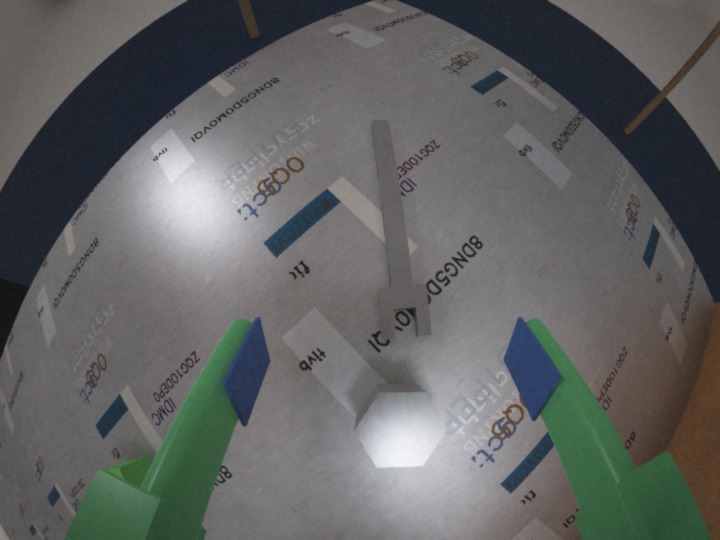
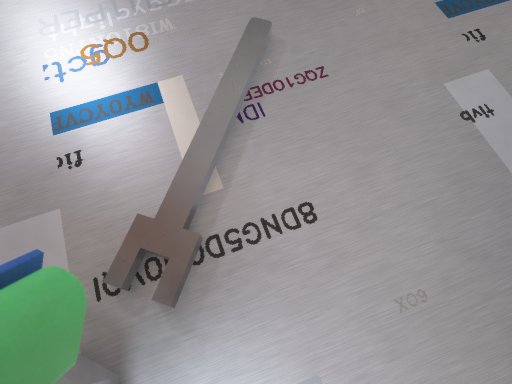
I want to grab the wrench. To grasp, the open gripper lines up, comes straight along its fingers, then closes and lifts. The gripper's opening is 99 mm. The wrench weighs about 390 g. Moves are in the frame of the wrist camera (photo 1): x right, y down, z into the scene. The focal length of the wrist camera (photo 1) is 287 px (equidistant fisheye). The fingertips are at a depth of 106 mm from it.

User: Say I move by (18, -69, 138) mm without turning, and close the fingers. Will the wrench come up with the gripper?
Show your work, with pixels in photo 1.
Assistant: Open fingertips: (337, 222) and (450, 224)
Their height above the table: 13 mm
Way in: clear.
The fingers overlap it by 7 mm from their tips.
Width at the pads: 18 mm
Once gripped, the pads press on it about 5° from head-on.
Weight: about 390 g
Center of mass: (393, 223)
The pads can hold that.
Answer: Yes

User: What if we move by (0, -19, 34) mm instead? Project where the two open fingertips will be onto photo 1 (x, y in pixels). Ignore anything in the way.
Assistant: (286, 286) and (479, 288)

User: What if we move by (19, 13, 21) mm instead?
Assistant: (319, 357) and (519, 352)

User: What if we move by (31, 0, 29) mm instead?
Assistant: (346, 327) and (532, 323)

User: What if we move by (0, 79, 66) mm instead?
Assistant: (305, 426) and (449, 426)
